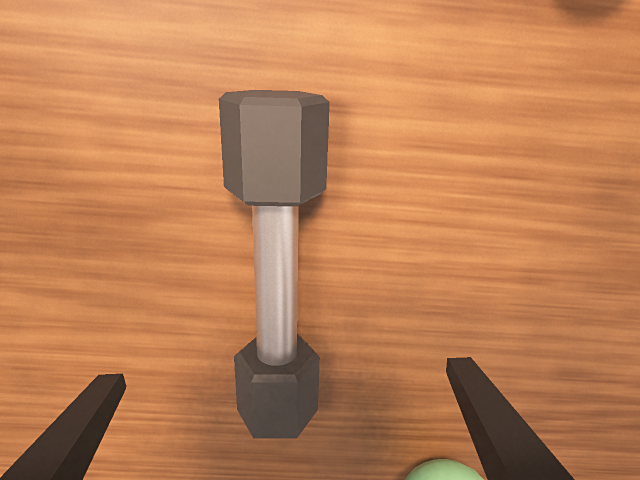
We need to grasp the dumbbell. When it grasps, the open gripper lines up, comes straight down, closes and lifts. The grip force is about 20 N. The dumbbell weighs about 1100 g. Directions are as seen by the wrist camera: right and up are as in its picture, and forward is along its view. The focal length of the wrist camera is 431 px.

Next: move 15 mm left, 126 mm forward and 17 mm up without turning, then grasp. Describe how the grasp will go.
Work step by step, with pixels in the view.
Open fingertips: [198, 278] and [355, 271]
Their height above the table: 16 mm
Way in: clear.
The fingers overlap it by 19 mm from their tips.
Width at the pads: 24 mm
Once gripped, the pads press on it head-on.
Weight: about 1100 g
Center of mass: [276, 279], 1 mm horizontally from the middle of where it's gripped
The pads can hold that.
Answer: It's held firmly, and lifts cleanly.

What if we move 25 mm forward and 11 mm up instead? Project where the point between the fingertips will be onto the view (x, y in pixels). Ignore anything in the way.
[292, 316]

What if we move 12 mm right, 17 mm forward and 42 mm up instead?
[329, 223]

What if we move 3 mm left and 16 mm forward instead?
[280, 356]

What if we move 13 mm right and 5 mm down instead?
[333, 389]

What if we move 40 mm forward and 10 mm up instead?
[294, 313]

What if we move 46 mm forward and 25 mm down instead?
[295, 401]

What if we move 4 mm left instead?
[272, 372]
